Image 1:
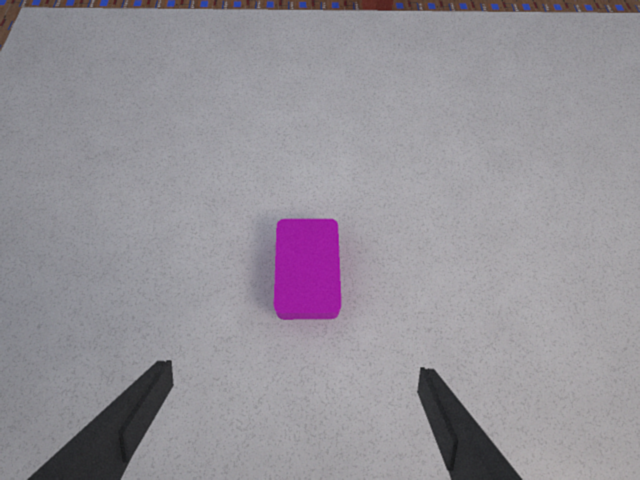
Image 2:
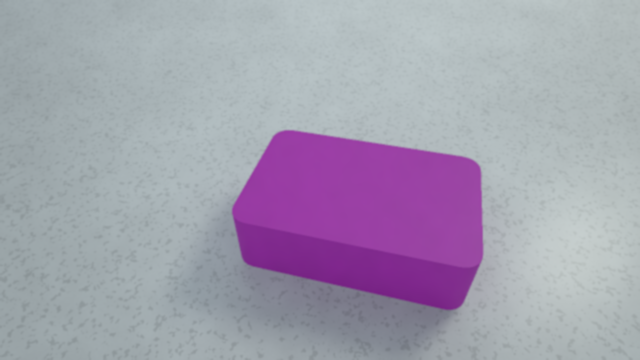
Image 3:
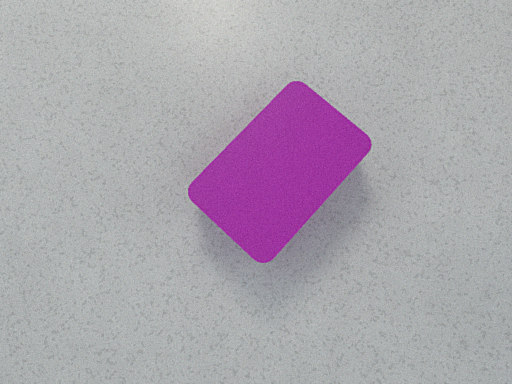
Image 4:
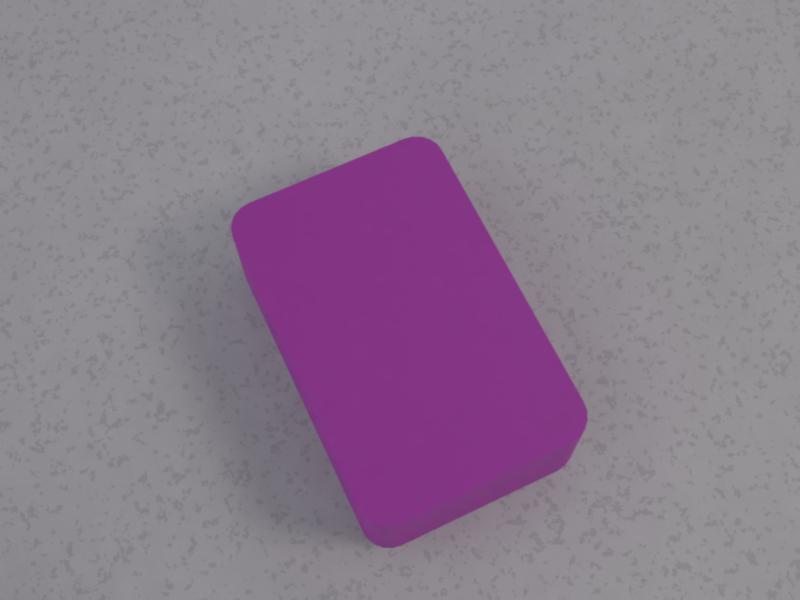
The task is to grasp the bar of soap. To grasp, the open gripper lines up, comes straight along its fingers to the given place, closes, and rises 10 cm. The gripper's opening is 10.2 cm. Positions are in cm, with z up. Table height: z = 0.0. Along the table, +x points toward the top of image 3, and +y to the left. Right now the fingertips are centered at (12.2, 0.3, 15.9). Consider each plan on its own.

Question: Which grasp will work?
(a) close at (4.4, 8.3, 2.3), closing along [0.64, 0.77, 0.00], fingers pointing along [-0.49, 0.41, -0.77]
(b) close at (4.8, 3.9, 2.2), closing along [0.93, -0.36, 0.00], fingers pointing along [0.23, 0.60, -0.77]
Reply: (a)
